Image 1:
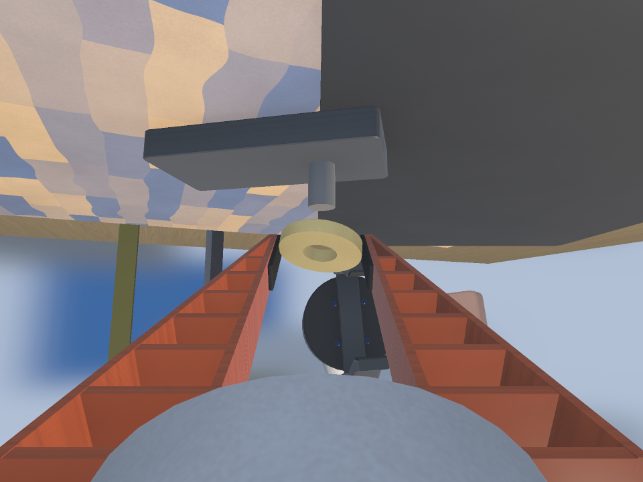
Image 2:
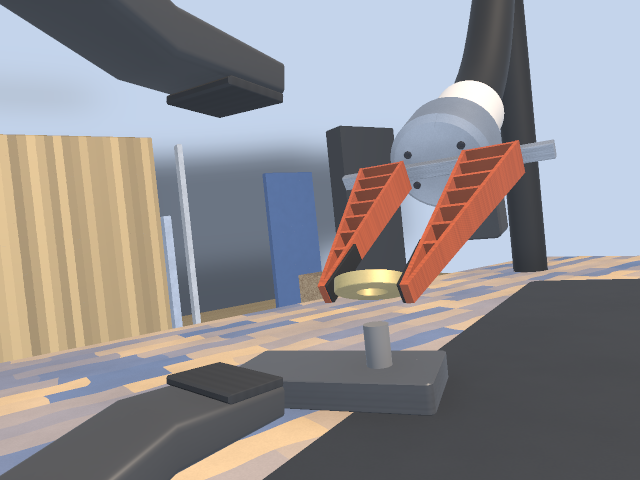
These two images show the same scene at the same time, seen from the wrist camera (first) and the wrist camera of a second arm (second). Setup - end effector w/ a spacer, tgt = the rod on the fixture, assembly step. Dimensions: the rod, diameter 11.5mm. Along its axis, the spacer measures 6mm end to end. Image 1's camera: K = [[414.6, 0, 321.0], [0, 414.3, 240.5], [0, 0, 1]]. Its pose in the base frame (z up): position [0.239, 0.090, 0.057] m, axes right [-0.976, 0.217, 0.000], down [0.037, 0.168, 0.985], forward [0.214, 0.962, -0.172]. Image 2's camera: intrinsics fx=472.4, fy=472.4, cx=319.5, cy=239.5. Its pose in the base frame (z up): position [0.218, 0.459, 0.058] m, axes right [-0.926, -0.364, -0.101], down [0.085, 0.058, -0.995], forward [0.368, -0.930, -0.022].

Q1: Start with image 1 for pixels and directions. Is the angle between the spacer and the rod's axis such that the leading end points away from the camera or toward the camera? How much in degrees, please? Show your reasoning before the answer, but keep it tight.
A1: If it were straight, the spacer would be seen about 80° from end-on
It's seen about 60° from end-on
Its tail end leans 80 - 60 = 20° toward the camera, so its leading end points away from the camera
=> 20° away
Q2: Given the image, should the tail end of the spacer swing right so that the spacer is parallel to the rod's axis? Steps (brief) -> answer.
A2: Leading end at (321, 241)
10 mm back along its center line: (318, 262)
If it were straight, that would be at (321, 265)
The difference has a component of 3.0 px left
At about 2.46 px/mm, that's 3.0 / 2.46 = 1.2 mm
Its tail end leans asin(1.2 / 10) = 7° that way, so its leading end points right
=> yes
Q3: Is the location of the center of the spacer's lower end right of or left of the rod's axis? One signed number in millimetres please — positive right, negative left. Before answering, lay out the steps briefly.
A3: Leading end at (321, 241), rod at (321, 207)
Gap along the axis ≈ 14.4 mm
Pushed straight on, it lands at (321, 207)
Its miss has a component of 0.0 px right
Scale that way ≈ 2.38 px/mm
Offset = 0.0 / 2.38 = 0.0 mm
=> 0.0
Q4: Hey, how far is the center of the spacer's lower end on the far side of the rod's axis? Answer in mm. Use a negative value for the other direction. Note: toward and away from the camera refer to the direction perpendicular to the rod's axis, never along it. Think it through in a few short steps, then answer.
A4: Image 1: leading end at (321, 241), rod at (321, 207)
Image 2: leading end at (372, 292), rod at (375, 323)
Let g be the gap along the axis, d the offset away from image 1's camera, and s the offset to the right in image 1
s ≈ 0.0 mm
In image 1 it looks 14.0 mm out along the axis: 0.97 g + 0.25 d = 14.0
In image 2 it looks -0.1 mm across the axis (right is positive): -0.48 d + 0.88 s = -0.1
Solving: g = 14.4 mm, d = 0.2 mm
=> +0.2
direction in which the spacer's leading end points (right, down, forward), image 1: [0.12, -0.86, 0.50]
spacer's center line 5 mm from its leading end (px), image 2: (371, 281)
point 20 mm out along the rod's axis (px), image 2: (371, 279)
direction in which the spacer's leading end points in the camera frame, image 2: [0.00, 0.94, -0.33]
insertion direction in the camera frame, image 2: [0.10, 0.99, 0.02]
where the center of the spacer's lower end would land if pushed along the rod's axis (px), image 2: (375, 324)
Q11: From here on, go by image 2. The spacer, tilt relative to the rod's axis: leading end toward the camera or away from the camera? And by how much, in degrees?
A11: 21° toward
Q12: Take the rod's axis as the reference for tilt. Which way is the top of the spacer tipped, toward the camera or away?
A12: away
